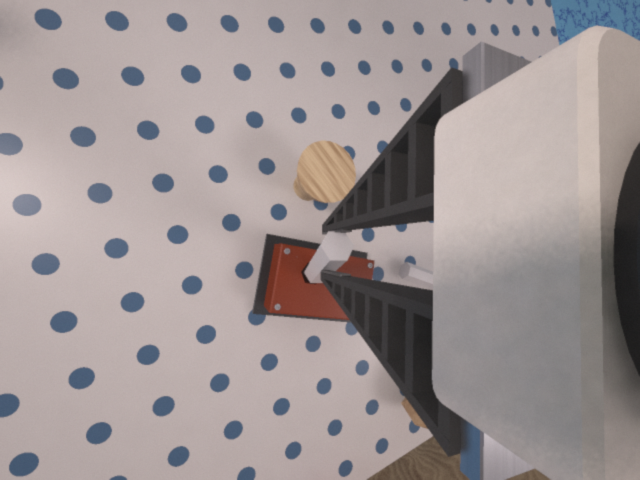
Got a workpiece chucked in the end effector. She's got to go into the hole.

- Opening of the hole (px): (312, 273)
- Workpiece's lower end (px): (316, 272)
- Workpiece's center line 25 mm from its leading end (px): (321, 265)
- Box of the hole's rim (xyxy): [301, 262, 322, 284]
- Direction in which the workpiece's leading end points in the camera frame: [-0.18, 0.32, 0.93]

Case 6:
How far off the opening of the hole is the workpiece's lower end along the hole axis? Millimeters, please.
Unclear from this far: about 0 to 15 mm. A closer look would settle it.
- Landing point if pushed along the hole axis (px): (312, 271)

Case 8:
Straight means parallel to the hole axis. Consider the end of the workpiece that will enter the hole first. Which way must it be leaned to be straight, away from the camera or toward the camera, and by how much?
Toward the camera, 13°

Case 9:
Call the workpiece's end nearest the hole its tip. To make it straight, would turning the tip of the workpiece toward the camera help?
Yes

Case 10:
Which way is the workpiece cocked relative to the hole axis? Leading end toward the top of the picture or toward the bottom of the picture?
Down

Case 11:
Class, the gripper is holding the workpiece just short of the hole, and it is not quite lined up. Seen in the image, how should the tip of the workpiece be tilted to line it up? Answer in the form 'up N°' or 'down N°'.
up 14°

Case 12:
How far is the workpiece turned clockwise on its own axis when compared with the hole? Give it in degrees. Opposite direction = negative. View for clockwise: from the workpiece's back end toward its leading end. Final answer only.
-8
